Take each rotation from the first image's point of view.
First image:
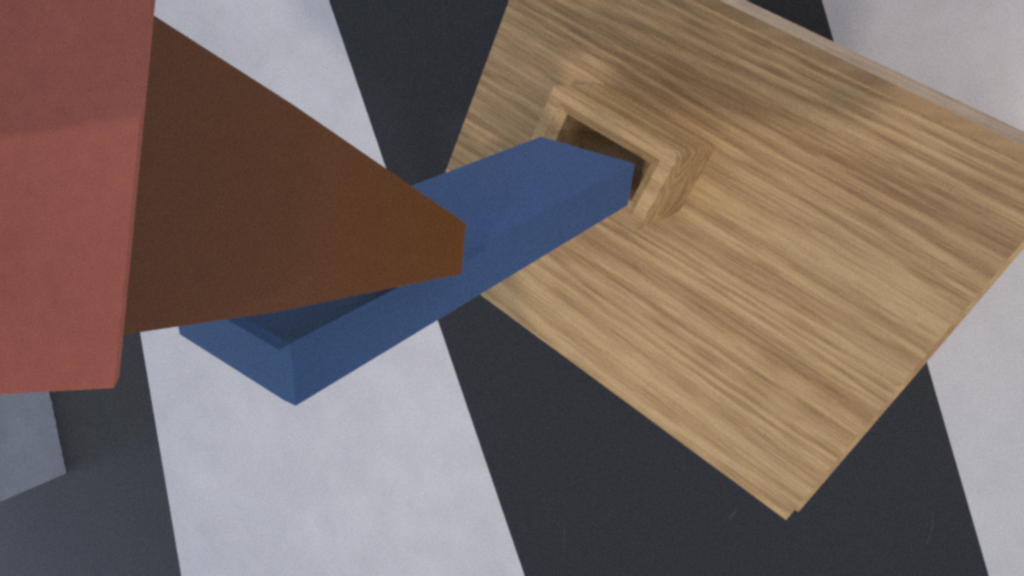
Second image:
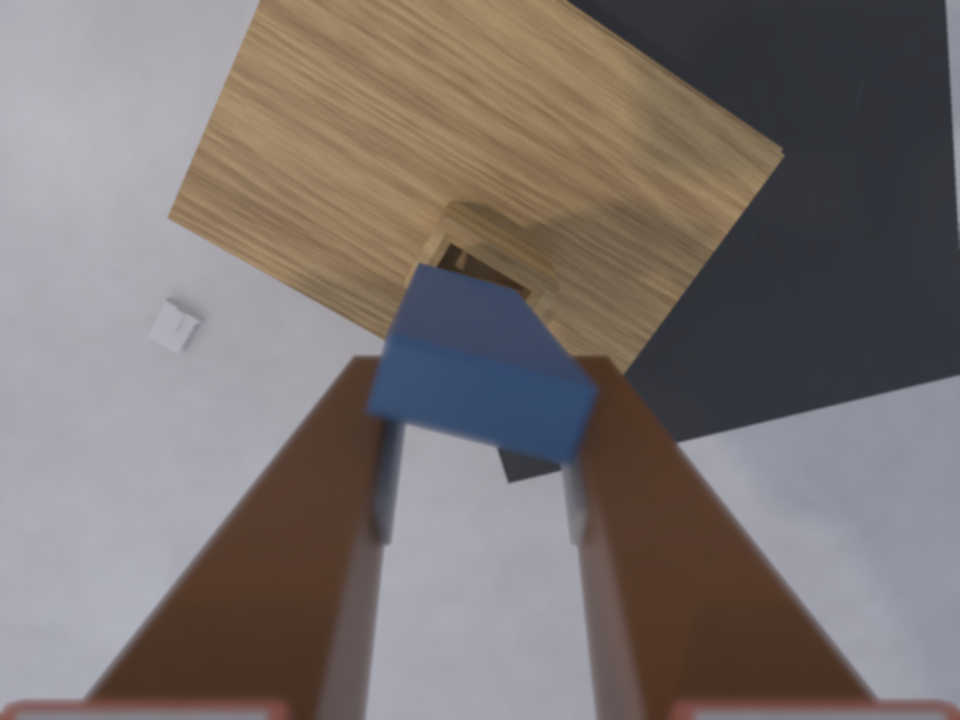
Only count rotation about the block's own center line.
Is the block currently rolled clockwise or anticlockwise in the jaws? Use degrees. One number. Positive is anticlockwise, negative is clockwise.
-16
